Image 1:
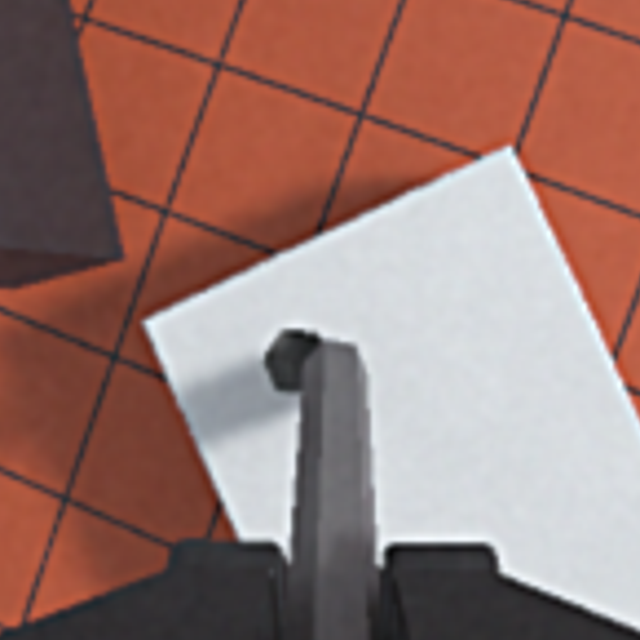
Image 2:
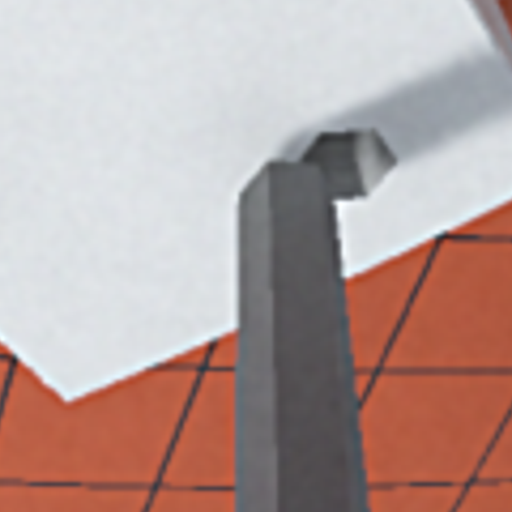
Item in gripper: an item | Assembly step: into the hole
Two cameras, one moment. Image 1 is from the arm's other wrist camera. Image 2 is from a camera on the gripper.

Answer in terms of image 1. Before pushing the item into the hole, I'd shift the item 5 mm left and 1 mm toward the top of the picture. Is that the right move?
No. Tilt the item's back end 7° left and 17° toward the top of the picture, pivoting on its tip. Turn it 7° counterclockwise, as seen from its back end. Then make that move, and guide it straight in.
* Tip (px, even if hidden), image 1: (335,367)
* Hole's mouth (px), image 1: (297,361)
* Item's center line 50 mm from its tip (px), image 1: (334,528)
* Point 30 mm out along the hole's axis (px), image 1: (253,355)
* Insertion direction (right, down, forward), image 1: [0.13, 0.07, 0.99]
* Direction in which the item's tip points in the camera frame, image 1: [0.01, -0.23, 0.97]
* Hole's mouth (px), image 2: (344,166)
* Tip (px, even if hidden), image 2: (287,197)
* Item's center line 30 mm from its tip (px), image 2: (298,425)
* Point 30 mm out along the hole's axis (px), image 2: (428,470)
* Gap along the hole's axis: 3 mm
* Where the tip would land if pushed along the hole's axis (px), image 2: (280,169)
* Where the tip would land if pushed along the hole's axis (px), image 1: (339,367)
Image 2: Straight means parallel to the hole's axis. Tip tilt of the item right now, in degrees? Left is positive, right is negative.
-4°
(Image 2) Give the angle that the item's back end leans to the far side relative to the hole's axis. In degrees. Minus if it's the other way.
-18
